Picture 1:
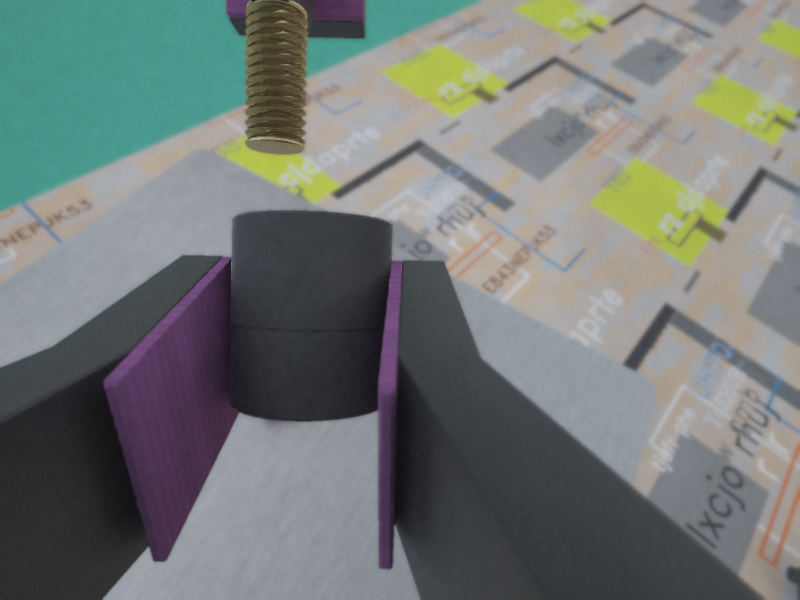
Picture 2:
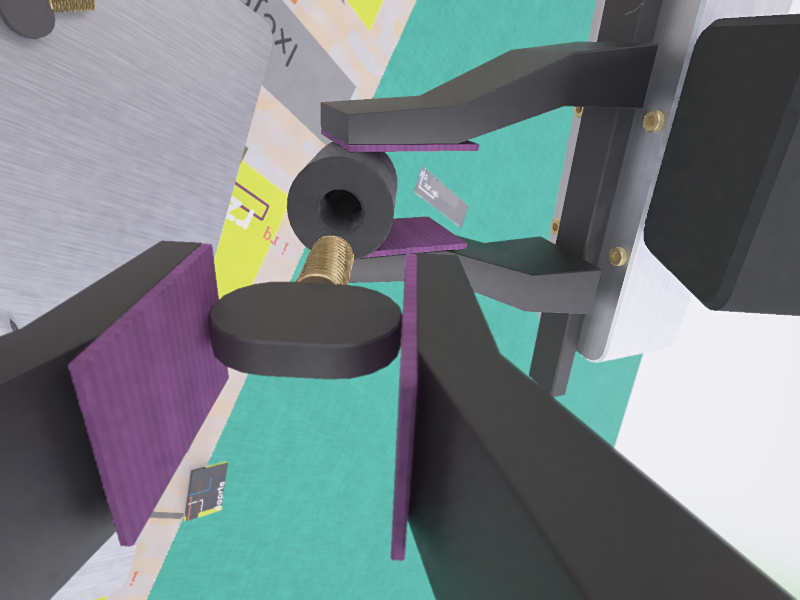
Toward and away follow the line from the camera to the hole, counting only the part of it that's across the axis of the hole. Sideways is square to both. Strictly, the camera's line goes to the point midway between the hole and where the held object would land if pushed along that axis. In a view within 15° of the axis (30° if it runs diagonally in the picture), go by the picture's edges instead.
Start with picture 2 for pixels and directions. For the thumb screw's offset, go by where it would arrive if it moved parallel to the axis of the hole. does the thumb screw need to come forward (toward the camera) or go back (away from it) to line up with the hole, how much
forward, 5.0 mm
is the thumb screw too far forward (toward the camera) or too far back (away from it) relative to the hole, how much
too far back, 5.0 mm
